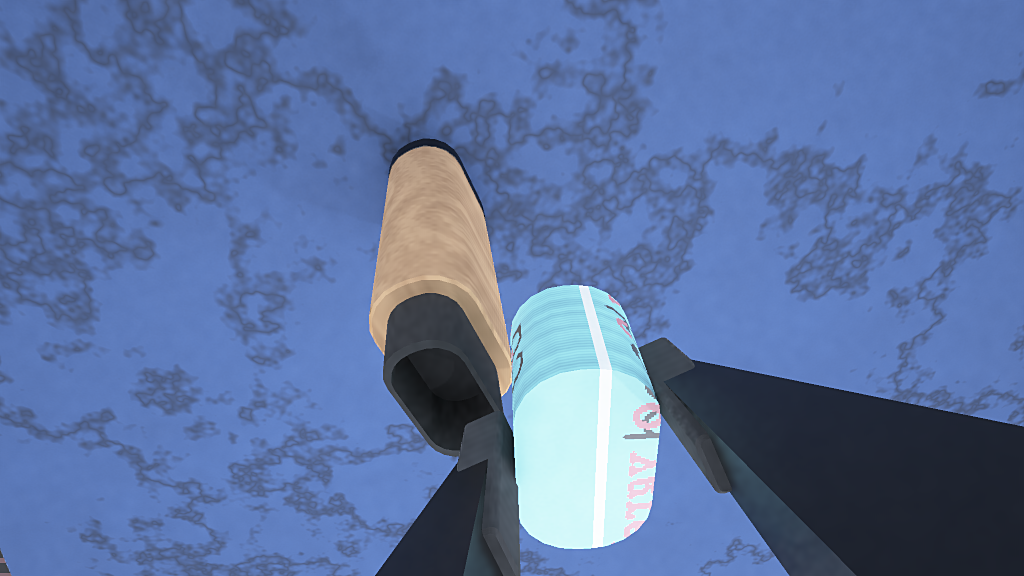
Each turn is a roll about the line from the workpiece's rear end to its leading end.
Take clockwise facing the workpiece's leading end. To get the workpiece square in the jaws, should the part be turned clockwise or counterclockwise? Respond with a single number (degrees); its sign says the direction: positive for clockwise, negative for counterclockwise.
21.2

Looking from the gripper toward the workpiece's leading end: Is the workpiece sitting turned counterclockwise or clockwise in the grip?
clockwise

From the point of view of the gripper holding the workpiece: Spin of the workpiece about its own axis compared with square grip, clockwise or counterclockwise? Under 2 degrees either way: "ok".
clockwise

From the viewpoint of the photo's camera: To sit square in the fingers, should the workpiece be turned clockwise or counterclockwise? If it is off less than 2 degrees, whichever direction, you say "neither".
counterclockwise
